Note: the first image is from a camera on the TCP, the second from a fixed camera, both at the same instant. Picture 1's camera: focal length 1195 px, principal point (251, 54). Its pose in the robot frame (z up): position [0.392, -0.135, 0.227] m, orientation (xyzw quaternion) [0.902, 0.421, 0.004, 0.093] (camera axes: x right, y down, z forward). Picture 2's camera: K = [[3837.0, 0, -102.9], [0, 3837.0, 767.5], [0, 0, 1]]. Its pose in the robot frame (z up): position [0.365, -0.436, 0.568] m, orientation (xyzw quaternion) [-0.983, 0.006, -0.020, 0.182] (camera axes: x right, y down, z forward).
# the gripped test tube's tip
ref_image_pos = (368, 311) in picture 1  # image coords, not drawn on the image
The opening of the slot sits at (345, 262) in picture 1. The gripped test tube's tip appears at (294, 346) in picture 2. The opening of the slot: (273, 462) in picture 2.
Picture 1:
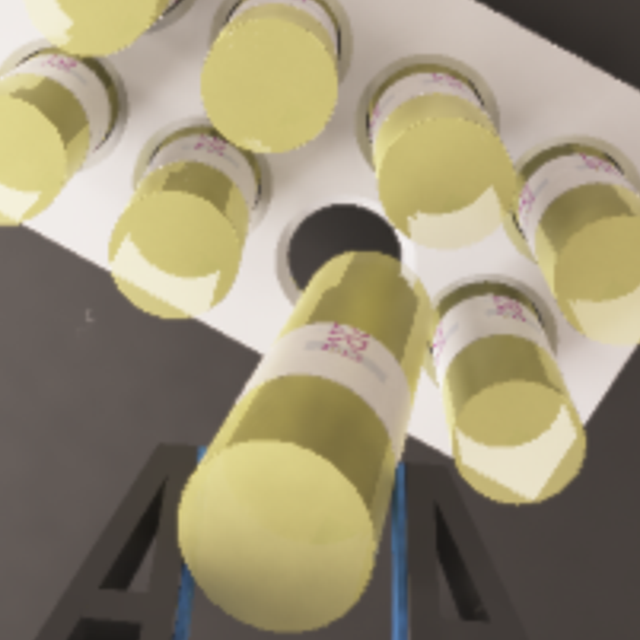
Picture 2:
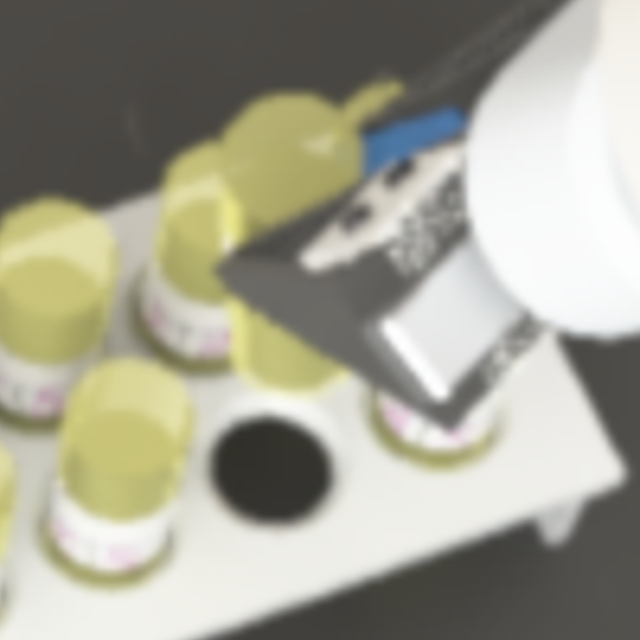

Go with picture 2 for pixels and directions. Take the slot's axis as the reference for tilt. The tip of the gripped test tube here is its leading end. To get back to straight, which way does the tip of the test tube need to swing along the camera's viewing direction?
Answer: Toward the camera
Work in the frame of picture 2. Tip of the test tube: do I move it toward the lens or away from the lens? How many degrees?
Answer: Toward the lens, 7.3°
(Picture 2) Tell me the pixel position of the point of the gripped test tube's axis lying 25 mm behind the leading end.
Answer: (293, 281)
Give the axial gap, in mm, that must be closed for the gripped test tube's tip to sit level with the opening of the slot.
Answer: 30.1 mm
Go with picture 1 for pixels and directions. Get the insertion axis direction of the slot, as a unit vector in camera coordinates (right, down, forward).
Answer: [0.07, -0.17, 0.98]
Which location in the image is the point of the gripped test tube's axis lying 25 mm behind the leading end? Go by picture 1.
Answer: (342, 375)
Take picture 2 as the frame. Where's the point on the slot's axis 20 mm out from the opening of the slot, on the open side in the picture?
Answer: (290, 404)
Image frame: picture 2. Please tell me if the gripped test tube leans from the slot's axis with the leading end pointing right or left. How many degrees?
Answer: 6.4 deg right
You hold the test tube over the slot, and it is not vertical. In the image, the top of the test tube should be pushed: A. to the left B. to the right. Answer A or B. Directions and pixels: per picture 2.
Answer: B
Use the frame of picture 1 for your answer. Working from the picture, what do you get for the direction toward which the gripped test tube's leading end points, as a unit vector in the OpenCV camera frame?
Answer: [0.23, -0.11, 0.97]
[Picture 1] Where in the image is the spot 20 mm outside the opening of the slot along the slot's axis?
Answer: (345, 306)
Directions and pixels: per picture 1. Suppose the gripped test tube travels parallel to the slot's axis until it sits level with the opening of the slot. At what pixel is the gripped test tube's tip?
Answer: (364, 244)
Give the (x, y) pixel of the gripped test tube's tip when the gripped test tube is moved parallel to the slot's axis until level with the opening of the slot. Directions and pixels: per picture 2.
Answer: (268, 435)
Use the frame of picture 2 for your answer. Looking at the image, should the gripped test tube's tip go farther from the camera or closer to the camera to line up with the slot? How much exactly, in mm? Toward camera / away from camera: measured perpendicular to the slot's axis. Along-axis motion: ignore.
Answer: 4.2 mm closer
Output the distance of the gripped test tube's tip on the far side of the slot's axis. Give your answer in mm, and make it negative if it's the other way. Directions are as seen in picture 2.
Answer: 4.2
